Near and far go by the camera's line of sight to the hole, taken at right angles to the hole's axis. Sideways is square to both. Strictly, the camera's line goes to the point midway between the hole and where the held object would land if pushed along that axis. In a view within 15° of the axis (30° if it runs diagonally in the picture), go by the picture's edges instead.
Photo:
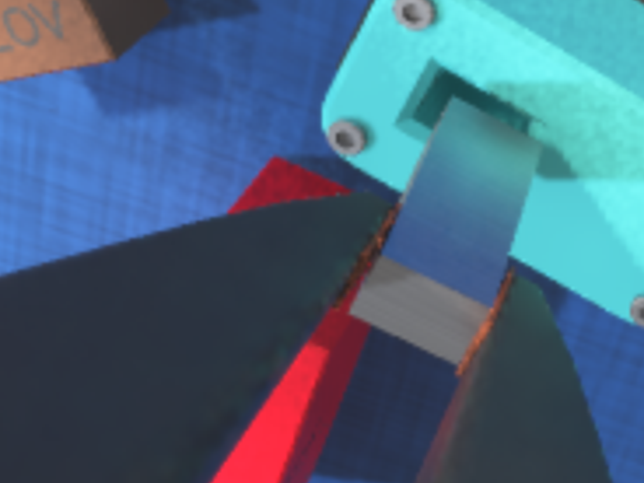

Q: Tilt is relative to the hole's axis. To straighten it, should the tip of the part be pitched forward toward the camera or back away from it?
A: The tip should be pitched forward toward the camera.
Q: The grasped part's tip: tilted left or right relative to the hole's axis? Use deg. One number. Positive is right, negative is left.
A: -4
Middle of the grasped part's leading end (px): (483, 145)
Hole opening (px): (469, 125)
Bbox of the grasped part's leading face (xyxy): [423, 95, 543, 193]
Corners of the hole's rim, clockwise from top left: (437, 70), (531, 126), (499, 177), (407, 123)
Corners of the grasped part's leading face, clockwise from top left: (452, 95), (543, 143), (514, 193), (423, 147)
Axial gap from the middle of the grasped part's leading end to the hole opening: 4.3 mm
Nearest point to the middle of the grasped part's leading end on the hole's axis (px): (460, 139)
